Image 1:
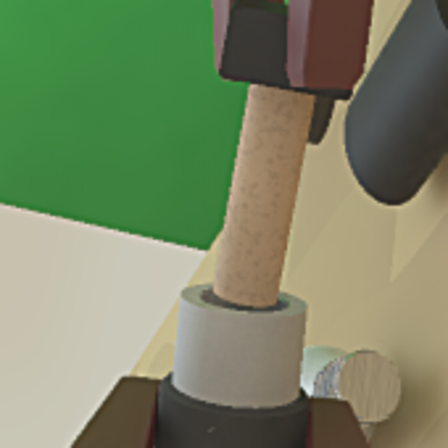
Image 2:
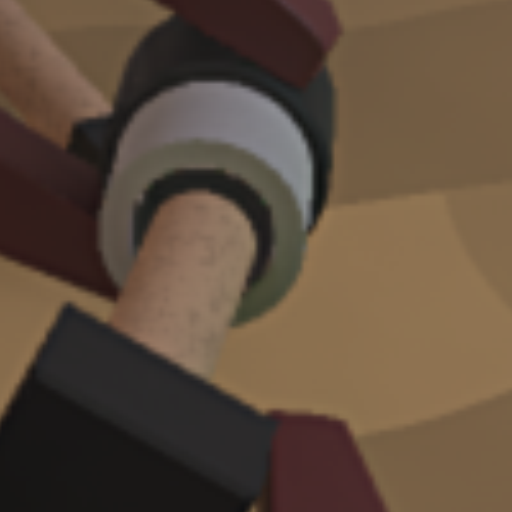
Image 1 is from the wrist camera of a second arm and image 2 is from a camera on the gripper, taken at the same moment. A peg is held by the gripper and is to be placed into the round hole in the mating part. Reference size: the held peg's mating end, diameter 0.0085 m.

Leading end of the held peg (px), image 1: [244, 294]
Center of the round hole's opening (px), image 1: [244, 299]
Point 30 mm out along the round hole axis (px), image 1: [266, 70]
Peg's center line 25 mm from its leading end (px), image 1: [279, 108]
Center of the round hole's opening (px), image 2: [202, 235]
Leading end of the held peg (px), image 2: [202, 240]
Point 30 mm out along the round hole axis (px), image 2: [163, 440]
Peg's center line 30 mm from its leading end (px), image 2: [117, 458]
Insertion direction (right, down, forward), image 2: [0.10, -0.23, 0.97]
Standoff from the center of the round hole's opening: 0.6 mm
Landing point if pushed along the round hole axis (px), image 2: [203, 237]
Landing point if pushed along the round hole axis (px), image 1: [244, 299]
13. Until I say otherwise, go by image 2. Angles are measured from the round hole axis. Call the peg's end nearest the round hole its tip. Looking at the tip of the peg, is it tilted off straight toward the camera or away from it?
Toward
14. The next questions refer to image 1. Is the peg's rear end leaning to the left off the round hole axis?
No
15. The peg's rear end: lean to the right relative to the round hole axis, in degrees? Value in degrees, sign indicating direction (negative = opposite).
5
